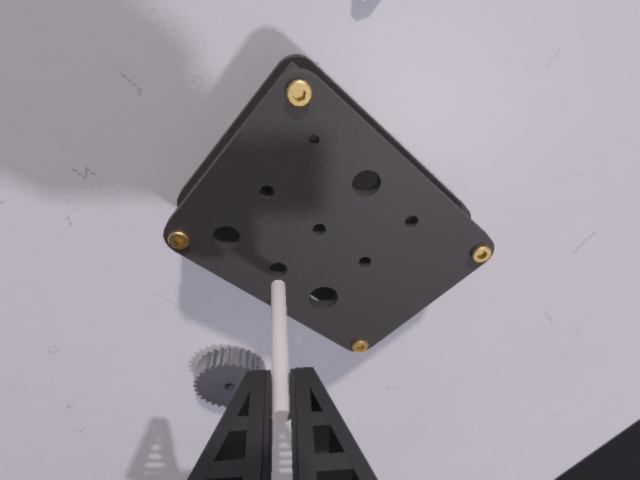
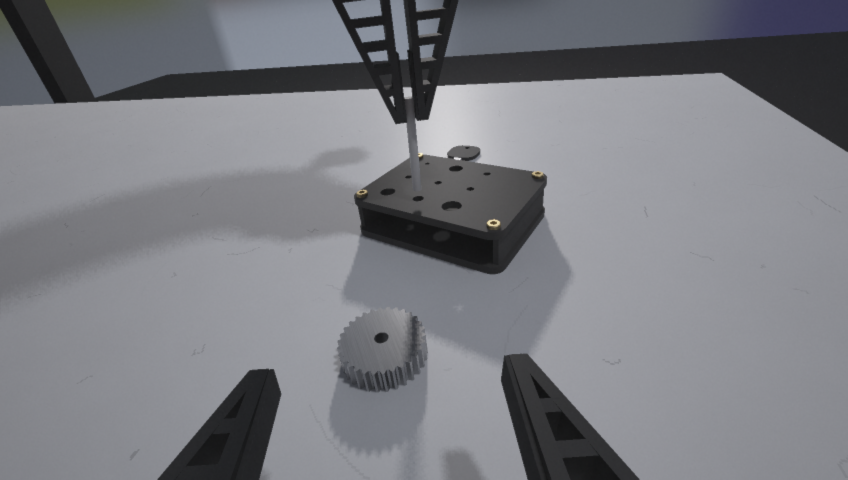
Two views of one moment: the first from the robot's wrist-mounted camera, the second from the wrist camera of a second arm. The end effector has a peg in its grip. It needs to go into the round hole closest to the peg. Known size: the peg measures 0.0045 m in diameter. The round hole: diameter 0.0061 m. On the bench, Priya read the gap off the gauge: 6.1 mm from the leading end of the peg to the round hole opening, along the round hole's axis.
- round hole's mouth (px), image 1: [278, 269]
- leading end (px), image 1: [278, 285]
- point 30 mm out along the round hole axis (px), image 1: [277, 339]
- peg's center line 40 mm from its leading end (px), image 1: [281, 390]
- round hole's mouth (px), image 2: [418, 198]
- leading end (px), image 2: [417, 189]
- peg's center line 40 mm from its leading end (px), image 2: [409, 112]
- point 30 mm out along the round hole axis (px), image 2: [412, 145]
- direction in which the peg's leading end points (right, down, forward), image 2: [0.08, 0.86, 0.50]
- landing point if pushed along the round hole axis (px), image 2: [418, 199]
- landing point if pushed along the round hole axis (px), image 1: [278, 273]
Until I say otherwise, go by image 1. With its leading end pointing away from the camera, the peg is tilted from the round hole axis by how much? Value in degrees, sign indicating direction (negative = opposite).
2
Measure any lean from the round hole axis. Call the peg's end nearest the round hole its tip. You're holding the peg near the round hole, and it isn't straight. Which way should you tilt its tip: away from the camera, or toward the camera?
toward
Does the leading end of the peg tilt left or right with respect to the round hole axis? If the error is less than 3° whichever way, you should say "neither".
neither
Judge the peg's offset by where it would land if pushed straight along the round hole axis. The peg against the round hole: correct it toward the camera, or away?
toward the camera
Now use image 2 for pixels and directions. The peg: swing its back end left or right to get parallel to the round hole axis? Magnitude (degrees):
left, 1°
